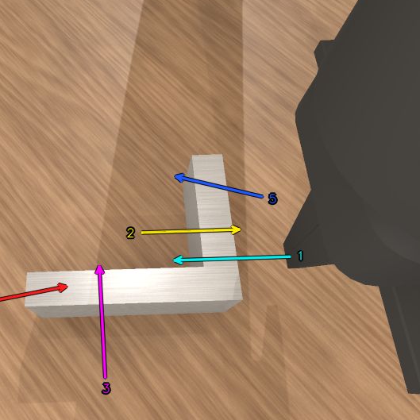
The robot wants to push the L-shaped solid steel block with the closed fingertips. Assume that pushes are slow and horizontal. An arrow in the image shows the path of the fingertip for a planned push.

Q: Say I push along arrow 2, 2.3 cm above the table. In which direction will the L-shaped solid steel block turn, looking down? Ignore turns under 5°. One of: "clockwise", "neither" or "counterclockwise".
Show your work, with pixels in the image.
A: The push goes from (141, 232) to (238, 229).
In the image, it goes mostly right.
The center of mass is at (162, 264).
The push's line passes above the center of mass.
Pushing right, above the center of mass, turns it clockwise.
Answer: clockwise
